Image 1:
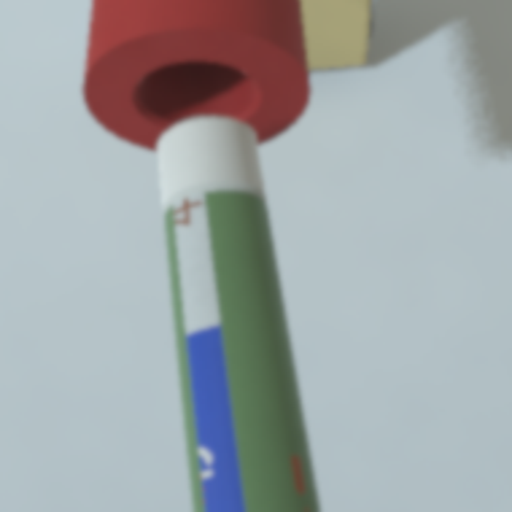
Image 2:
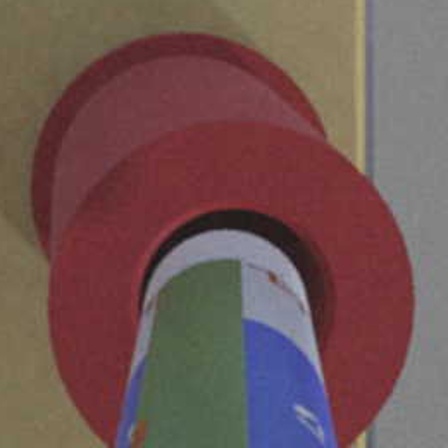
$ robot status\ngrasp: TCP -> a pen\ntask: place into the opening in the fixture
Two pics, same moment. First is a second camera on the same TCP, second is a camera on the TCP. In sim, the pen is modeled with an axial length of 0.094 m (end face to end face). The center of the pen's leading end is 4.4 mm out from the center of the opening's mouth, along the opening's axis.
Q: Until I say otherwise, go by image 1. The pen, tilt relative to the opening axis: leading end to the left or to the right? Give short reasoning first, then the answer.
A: Leading end at (206, 136)
30 mm back along its center line: (242, 412)
If it were straight, that would be at (208, 414)
The difference has a component of 34.1 px to the right
At about 12.09 px/mm, that's 34.1 / 12.09 = 2.8 mm
Its tail end leans asin(2.8 / 30) = 5° that way, so its leading end points to the left
Answer: left
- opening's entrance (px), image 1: (196, 98)
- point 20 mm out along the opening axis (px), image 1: (197, 268)
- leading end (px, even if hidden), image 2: (225, 308)
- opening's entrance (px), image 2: (233, 305)
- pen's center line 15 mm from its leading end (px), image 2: (225, 375)
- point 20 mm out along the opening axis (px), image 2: (270, 394)
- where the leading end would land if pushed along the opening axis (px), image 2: (219, 292)
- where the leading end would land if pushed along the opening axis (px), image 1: (205, 102)

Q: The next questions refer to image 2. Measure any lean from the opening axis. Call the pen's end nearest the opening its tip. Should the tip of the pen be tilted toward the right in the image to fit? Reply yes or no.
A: no

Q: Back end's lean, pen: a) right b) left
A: b
